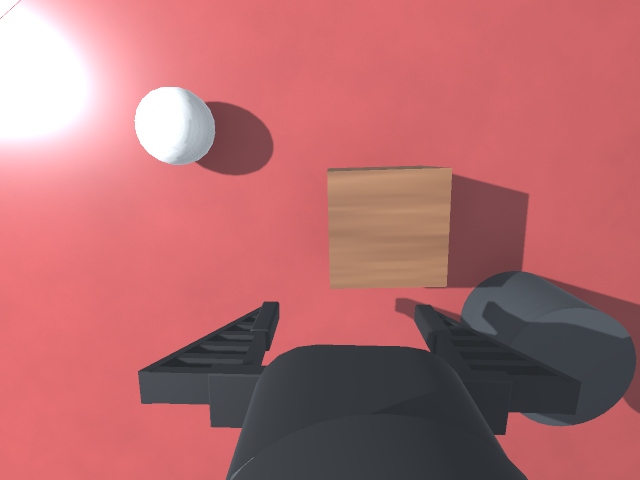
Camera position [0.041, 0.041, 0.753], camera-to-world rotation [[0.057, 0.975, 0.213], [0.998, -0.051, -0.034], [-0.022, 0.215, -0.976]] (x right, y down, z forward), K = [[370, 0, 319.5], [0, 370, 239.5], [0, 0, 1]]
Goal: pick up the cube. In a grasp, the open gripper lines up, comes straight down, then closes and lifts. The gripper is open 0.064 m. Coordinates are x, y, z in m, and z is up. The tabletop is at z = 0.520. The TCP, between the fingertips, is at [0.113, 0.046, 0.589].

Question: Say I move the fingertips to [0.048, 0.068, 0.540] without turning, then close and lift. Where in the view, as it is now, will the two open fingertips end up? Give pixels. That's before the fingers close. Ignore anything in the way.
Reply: [321, 166] and [435, 167]

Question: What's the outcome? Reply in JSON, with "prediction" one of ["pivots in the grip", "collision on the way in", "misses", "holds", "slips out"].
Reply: {"prediction": "holds"}
